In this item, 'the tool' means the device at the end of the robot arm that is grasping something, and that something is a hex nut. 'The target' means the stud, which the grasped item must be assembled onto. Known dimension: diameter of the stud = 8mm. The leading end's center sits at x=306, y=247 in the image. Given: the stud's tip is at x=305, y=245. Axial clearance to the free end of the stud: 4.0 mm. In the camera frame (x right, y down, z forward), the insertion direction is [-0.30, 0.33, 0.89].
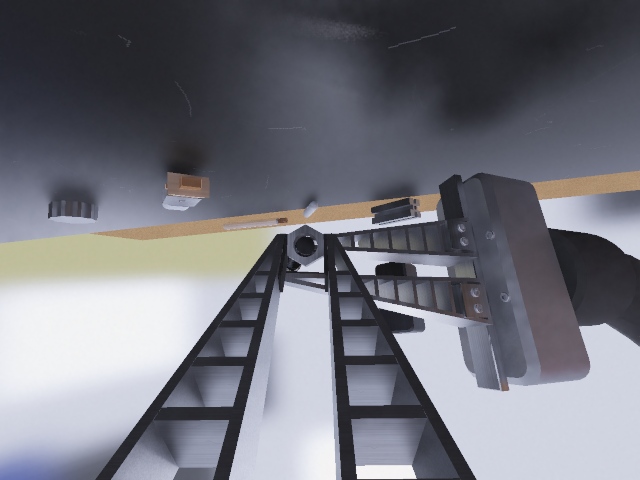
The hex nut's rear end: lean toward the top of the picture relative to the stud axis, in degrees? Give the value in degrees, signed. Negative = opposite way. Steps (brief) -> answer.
Leading end at x=306, y=247
10 mm back along its center line: x=305, y=243
If it were straight, that would be at x=313, y=238
The difference has a component of 5.1 px toward the bottom of the picture
At about 2.75 px/mm, that's 5.1 / 2.75 = 1.9 mm
Its rear end leans asin(1.9 / 10) = 11° that way, so its leading end points toward the top of the picture
Answer: -11
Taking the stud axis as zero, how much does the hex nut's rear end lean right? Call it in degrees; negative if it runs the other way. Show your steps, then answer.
Leading end at x=306, y=247
10 mm back along its center line: x=305, y=243
If it were straight, that would be at x=313, y=238
The difference has a component of 8.4 px left
At about 2.84 px/mm, that's 8.4 / 2.84 = 3.0 mm
Its rear end leans asin(3.0 / 10) = 17° that way, so its leading end points right
Answer: -17
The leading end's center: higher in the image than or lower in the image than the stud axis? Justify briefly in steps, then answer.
Leading end at x=306, y=247, stud at x=305, y=245
Gap along the axis ≈ 4.0 mm
Pushed straight on, it lands at x=303, y=250
Its miss has a component of 5.5 px toward the bottom of the picture
Scale that way ≈ 2.45 px/mm
Offset = 5.5 / 2.45 = 2.2 mm
Answer: Lower
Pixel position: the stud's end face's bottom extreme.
x=305, y=254
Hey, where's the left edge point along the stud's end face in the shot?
x=296, y=244
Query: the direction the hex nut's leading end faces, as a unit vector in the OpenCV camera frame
[0.00, 0.17, 0.99]
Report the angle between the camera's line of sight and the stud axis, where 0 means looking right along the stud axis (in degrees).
24°
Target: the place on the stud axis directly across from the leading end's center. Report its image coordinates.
x=308, y=242
